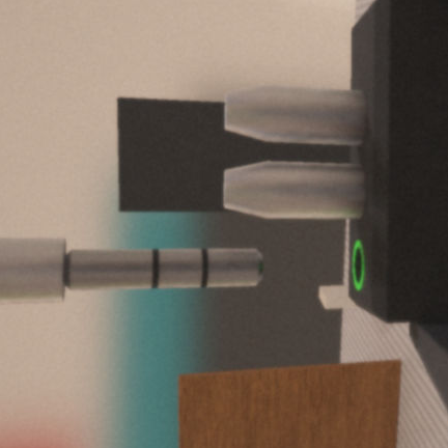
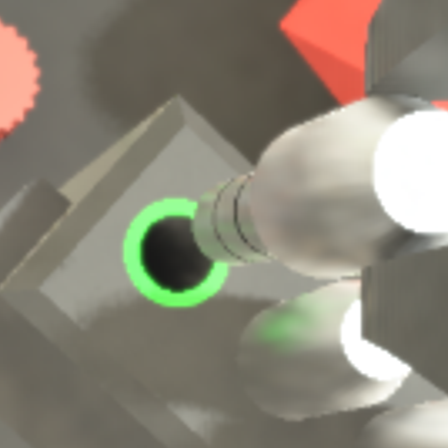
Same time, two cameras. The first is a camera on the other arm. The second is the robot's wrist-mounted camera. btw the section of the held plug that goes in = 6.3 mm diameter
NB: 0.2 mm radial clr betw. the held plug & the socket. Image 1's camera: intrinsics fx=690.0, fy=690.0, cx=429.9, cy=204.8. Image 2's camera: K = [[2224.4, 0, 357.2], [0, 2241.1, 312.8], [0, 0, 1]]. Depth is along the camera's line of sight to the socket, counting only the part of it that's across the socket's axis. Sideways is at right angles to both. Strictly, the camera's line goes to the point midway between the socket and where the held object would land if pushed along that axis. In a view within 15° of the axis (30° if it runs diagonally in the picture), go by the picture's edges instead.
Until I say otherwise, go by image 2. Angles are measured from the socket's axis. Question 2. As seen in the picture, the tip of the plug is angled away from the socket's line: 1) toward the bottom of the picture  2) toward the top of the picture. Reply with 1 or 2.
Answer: 2
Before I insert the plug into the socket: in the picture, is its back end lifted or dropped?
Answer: Dropped
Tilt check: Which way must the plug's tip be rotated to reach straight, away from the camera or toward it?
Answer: The tip must be rotated 6° toward the camera.
